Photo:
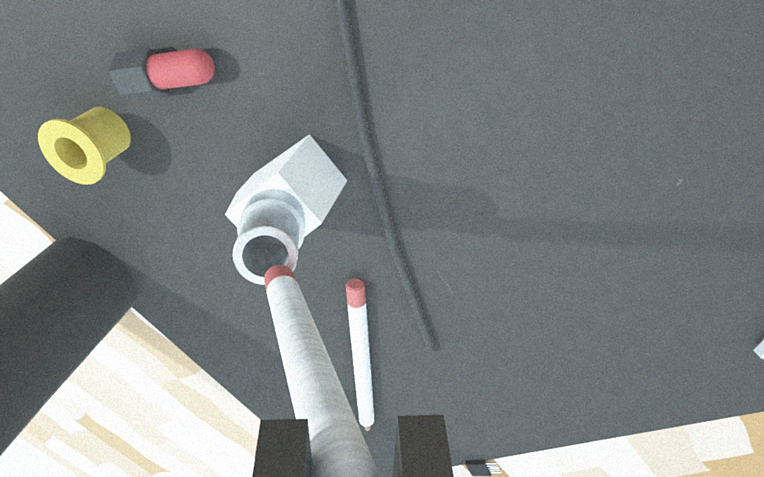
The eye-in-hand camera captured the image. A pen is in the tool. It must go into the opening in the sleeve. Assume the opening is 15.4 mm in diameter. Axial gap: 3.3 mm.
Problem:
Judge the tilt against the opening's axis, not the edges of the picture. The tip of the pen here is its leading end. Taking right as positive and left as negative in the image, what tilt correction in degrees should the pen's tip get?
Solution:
8°

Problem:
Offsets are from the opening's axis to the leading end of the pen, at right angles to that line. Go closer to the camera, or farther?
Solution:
Closer.

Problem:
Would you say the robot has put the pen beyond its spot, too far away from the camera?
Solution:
Yes

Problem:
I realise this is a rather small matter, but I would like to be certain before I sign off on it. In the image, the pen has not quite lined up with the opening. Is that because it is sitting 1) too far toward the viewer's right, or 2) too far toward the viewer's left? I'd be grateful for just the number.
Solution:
1

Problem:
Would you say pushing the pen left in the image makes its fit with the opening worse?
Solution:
No

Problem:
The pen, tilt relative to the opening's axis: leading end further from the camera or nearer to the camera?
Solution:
Further

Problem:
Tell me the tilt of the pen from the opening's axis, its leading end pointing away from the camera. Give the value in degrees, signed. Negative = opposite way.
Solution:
8
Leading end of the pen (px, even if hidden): (279, 277)
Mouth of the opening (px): (265, 256)
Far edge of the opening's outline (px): (261, 277)
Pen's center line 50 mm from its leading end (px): (299, 339)
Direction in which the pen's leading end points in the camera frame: [-0.29, -0.23, 0.93]
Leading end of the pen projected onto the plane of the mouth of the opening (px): (279, 273)
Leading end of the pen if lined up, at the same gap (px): (264, 260)
